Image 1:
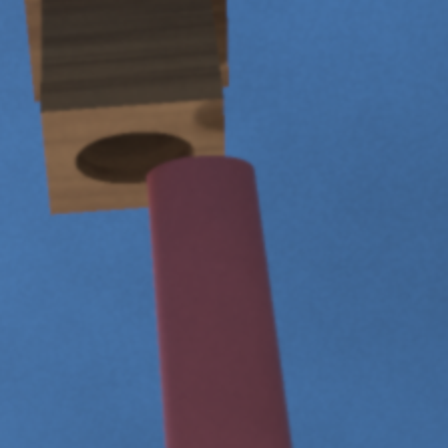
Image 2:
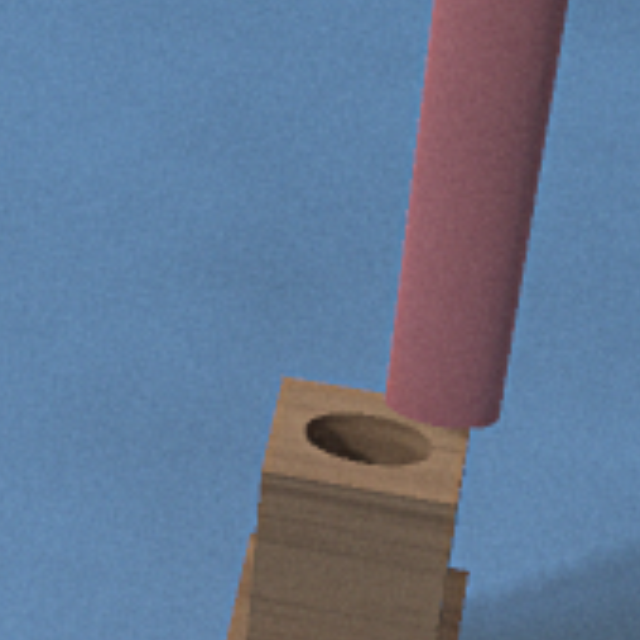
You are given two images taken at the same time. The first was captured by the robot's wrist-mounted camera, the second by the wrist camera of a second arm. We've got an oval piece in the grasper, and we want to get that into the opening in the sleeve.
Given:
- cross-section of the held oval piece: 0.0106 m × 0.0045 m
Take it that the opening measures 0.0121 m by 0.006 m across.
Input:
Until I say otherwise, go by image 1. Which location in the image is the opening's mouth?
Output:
(135, 158)
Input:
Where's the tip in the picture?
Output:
(200, 173)
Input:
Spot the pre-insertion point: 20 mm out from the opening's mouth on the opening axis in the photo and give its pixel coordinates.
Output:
(142, 275)
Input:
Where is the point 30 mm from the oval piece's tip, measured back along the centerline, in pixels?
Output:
(221, 380)
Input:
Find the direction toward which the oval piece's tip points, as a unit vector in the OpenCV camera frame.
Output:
[0.00, -0.73, 0.69]
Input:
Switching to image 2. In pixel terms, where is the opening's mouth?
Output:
(368, 439)
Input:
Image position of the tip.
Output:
(441, 409)
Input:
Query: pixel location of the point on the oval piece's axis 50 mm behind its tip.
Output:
(497, 22)
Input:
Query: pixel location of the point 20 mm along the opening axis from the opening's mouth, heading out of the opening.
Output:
(386, 289)
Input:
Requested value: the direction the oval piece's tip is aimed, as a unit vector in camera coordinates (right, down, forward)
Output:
[-0.01, 0.65, 0.76]
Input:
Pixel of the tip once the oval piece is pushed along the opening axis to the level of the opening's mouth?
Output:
(436, 444)
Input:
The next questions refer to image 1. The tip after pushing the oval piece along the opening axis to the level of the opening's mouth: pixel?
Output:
(197, 146)
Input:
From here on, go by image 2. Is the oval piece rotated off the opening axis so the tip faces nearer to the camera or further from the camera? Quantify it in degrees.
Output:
further, 3°
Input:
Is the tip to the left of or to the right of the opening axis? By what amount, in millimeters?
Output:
right, 6.3 mm
